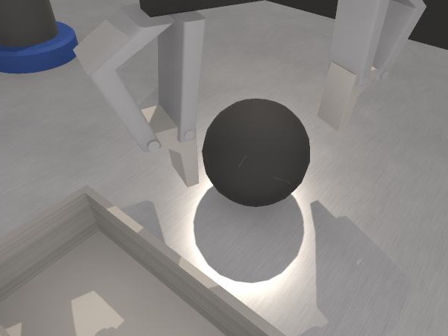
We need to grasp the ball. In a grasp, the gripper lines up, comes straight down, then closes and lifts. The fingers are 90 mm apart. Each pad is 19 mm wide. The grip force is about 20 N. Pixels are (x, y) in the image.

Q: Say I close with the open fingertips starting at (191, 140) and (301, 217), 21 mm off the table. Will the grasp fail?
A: No
